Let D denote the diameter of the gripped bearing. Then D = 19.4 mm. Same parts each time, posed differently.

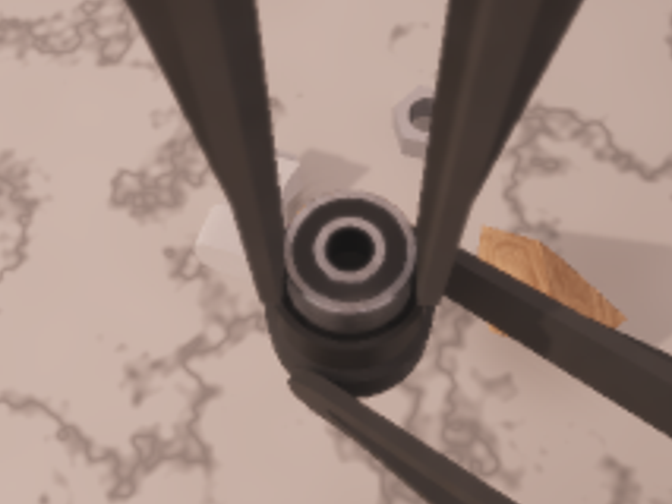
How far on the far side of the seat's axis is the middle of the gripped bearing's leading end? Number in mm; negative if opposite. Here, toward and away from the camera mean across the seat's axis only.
0
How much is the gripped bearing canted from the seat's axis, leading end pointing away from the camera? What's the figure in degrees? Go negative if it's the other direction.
0
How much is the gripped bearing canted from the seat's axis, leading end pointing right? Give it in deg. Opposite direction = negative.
0
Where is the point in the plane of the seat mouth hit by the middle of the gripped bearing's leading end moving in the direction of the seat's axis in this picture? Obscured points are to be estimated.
(349, 274)

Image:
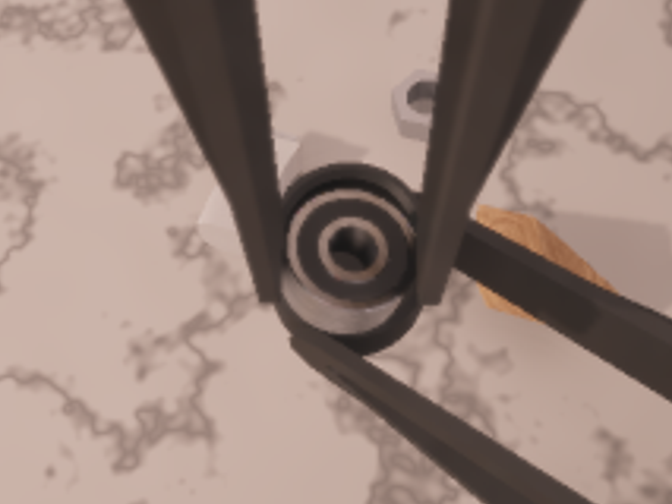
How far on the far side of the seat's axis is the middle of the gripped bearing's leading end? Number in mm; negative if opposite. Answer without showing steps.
-9
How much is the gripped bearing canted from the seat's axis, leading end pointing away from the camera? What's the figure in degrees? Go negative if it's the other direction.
-1
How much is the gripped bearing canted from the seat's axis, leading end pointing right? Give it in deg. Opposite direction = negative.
-10
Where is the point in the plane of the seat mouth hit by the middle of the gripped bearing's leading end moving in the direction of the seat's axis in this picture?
(341, 281)

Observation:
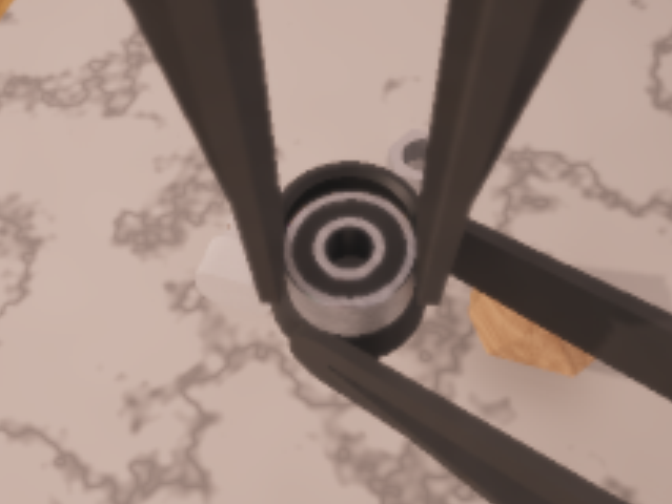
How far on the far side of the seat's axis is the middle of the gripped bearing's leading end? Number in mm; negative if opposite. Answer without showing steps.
-10
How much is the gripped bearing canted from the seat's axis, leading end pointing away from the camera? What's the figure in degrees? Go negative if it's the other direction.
+2
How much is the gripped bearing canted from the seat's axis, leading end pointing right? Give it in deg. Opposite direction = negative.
+2
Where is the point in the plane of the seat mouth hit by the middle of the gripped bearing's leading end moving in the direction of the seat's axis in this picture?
(350, 279)

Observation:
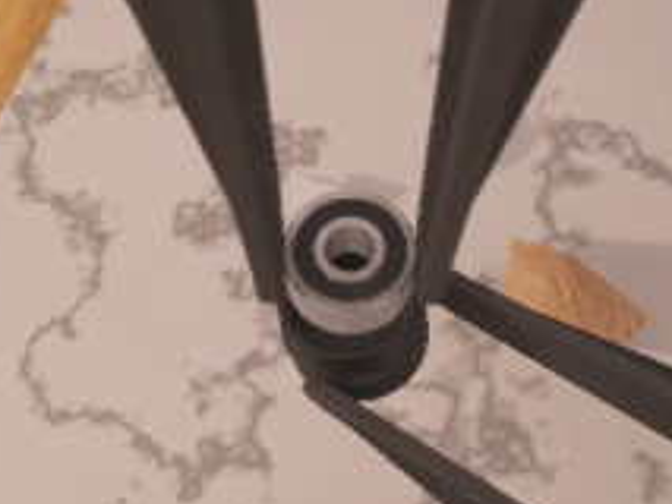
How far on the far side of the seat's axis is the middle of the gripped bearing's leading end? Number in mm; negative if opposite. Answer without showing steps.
-7
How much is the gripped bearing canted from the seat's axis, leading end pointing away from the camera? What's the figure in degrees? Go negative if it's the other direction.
+2
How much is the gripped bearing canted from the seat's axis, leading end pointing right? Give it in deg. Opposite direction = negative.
-6
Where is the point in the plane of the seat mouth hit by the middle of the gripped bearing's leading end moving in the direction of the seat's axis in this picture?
(364, 325)

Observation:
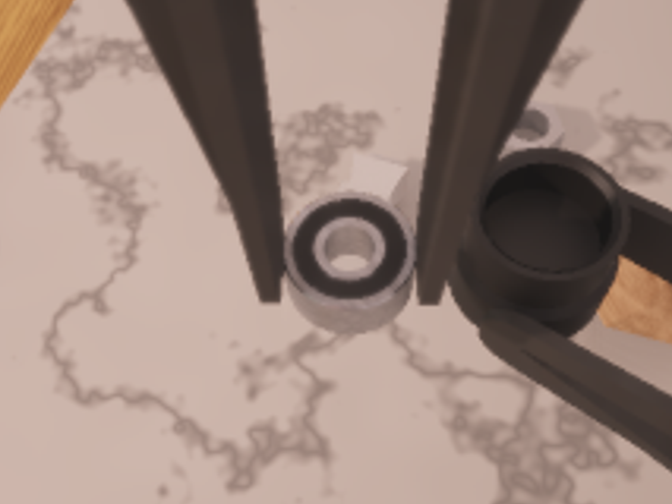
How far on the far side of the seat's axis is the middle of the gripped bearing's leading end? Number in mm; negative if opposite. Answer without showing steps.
-21
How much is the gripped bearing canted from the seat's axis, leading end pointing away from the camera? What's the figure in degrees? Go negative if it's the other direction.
+1
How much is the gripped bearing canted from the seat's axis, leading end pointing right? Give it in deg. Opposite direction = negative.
0
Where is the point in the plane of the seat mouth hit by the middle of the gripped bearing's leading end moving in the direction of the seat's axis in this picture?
(349, 289)

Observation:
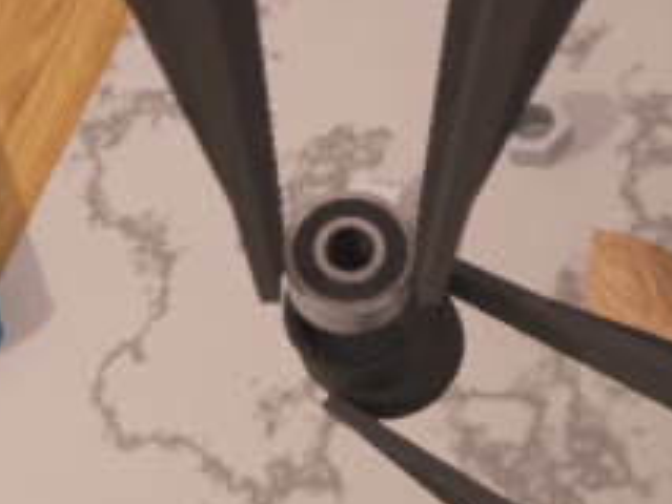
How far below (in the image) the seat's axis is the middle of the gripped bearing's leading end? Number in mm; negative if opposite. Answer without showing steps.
0
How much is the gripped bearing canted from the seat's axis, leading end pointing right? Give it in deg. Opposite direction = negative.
-16
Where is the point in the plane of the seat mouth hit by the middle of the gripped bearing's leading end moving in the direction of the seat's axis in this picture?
(366, 298)

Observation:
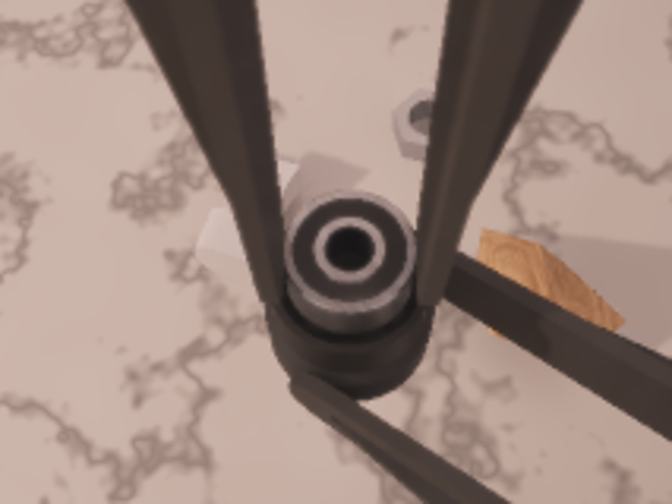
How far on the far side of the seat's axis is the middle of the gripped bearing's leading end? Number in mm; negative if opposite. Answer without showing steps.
0
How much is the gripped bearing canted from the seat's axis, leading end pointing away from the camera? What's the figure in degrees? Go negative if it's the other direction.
0
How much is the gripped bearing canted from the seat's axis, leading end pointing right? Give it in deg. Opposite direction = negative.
0
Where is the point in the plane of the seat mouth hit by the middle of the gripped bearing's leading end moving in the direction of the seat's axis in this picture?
(349, 275)

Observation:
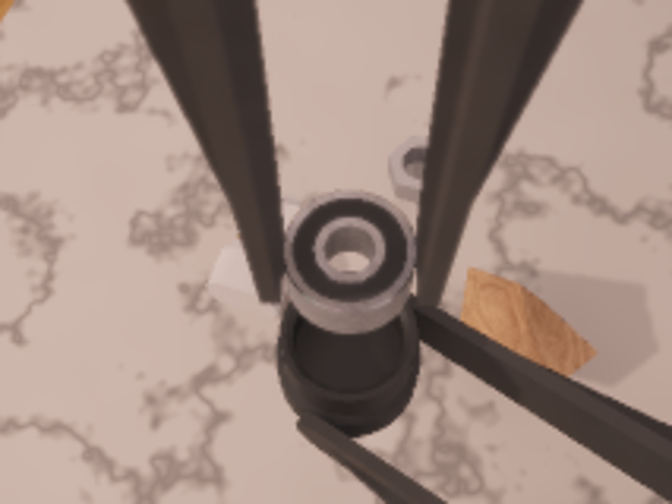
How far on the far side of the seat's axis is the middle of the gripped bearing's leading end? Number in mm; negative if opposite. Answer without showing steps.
0
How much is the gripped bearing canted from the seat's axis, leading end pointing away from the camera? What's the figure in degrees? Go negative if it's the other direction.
0
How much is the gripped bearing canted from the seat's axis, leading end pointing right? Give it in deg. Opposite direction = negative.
0
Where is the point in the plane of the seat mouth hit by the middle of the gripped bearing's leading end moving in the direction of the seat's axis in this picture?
(348, 335)
